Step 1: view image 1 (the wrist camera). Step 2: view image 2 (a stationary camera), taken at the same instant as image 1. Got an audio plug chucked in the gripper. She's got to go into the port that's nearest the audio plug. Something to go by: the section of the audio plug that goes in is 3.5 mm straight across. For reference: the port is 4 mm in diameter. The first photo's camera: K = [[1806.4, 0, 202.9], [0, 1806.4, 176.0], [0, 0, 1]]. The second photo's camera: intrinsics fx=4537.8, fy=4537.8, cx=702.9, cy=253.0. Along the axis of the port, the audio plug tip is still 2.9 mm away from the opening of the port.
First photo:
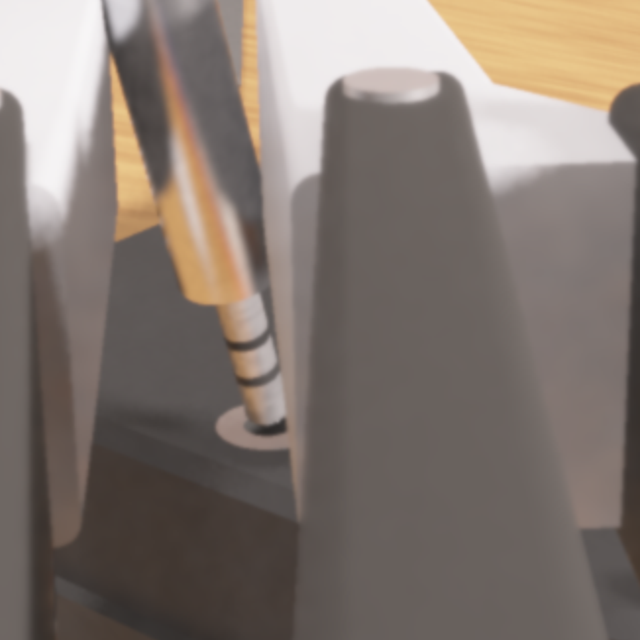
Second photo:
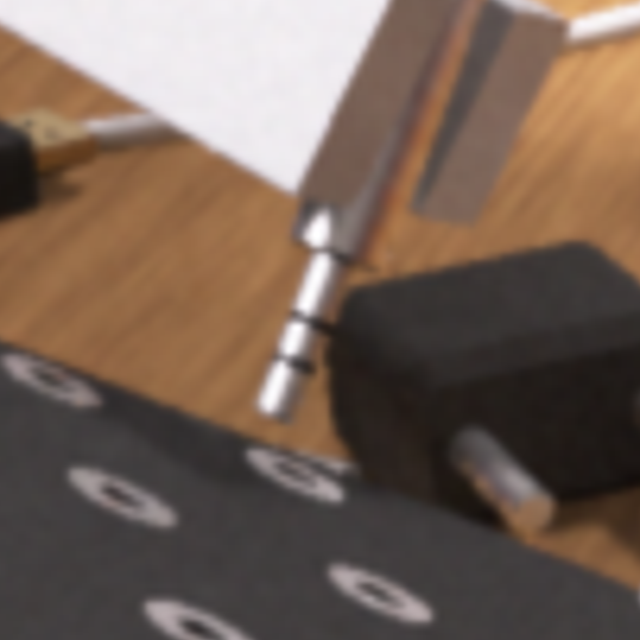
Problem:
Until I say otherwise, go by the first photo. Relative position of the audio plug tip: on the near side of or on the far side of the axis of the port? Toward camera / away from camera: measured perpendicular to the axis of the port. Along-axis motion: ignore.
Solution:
Near side
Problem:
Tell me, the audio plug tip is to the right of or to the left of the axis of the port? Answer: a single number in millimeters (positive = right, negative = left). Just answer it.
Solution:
0
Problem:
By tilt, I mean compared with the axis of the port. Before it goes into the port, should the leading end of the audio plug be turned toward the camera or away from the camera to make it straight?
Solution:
toward
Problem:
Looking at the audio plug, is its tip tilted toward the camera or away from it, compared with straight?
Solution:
away
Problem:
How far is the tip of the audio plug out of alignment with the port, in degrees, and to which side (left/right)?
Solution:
11 degrees, right
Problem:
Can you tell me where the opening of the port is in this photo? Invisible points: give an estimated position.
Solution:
(267, 425)
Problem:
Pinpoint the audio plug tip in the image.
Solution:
(268, 414)
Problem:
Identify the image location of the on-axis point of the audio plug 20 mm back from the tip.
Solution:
(212, 206)
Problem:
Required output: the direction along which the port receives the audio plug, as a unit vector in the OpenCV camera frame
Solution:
[0.04, 0.95, 0.32]
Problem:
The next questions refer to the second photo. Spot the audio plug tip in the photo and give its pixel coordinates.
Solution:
(273, 419)
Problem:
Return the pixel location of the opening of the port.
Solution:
(294, 475)
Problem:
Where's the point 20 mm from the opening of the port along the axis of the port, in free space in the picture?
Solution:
(404, 251)
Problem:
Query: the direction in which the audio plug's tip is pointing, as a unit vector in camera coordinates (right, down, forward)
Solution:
[-0.34, 0.93, -0.13]
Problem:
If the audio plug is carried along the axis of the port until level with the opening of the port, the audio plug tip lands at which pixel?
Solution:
(258, 451)
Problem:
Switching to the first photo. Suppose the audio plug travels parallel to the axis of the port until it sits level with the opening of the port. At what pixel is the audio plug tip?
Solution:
(269, 447)
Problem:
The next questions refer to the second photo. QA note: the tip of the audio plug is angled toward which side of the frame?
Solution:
Right
